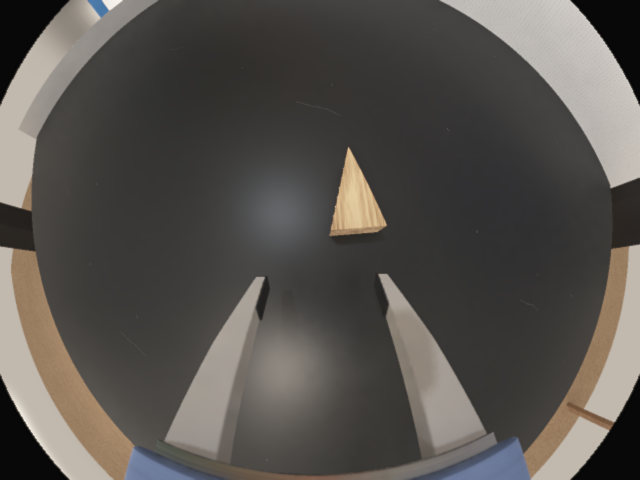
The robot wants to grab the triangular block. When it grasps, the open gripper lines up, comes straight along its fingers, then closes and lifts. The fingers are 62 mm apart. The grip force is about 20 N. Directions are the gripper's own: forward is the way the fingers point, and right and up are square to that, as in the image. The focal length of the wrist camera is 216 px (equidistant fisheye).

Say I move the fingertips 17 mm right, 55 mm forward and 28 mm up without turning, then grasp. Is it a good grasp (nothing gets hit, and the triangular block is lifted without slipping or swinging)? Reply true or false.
true

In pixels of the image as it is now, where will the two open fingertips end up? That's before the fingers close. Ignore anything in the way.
(301, 204) and (383, 203)

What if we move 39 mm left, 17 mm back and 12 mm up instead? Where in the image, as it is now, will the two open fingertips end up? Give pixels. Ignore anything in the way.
(192, 281) and (304, 284)

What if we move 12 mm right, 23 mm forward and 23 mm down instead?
(296, 286) and (380, 283)
